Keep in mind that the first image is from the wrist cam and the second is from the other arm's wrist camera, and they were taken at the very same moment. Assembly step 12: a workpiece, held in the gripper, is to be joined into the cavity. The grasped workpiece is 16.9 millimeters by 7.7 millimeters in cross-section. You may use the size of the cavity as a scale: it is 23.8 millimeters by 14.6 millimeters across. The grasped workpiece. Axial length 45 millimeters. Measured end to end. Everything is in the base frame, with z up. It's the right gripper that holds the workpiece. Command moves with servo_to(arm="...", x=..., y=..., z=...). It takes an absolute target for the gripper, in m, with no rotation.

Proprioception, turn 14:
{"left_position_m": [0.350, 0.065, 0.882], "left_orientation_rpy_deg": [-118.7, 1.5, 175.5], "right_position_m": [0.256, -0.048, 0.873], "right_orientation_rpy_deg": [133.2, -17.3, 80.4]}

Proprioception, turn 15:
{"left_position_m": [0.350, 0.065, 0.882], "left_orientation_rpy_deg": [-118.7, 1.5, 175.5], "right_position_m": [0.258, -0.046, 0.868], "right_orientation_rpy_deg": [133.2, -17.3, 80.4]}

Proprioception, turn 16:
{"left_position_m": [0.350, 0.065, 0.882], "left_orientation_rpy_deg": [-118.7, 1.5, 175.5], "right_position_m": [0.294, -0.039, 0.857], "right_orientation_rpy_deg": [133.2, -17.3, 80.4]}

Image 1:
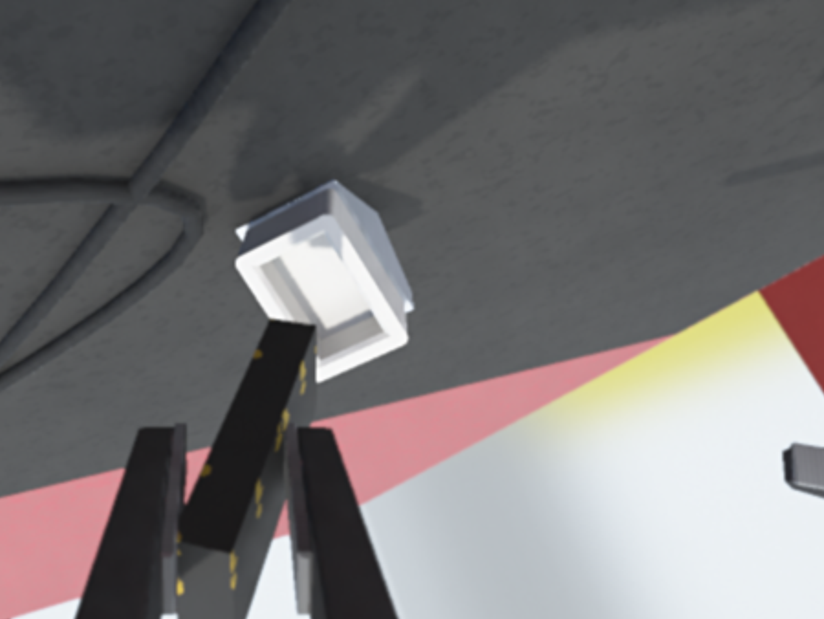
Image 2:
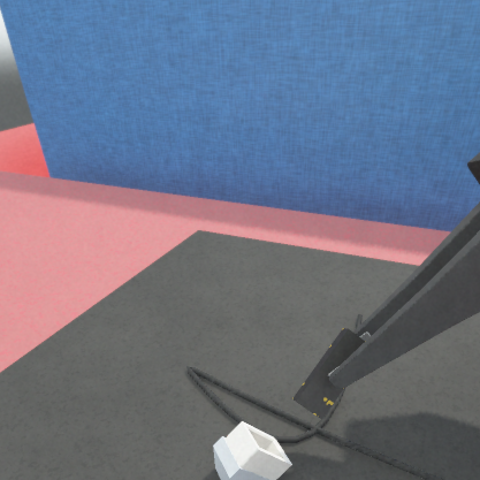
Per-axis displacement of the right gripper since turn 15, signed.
[0.036, 0.007, -0.011]
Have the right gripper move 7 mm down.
servo_to(arm="right", x=0.294, y=-0.039, z=0.850)
